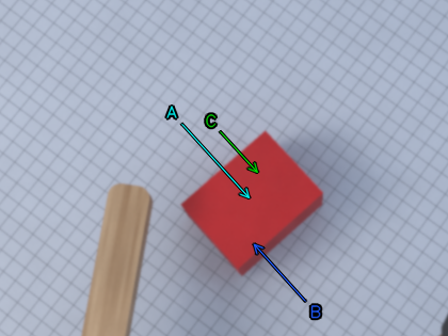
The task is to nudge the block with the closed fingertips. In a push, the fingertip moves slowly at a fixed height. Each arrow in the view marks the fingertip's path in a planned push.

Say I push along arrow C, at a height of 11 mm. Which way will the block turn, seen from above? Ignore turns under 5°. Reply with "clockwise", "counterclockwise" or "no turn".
clockwise
